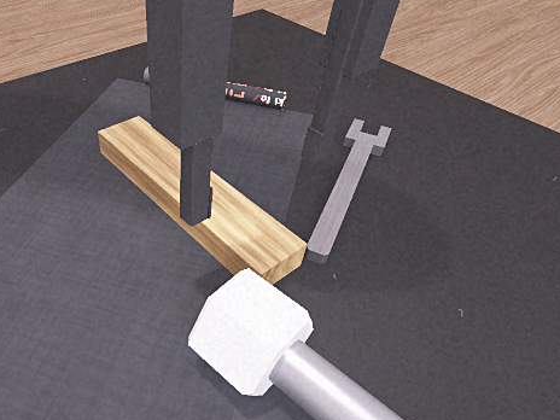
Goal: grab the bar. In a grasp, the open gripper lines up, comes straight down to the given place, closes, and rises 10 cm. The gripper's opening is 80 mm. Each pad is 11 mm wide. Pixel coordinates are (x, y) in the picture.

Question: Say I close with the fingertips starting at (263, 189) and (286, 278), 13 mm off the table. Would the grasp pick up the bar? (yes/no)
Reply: no
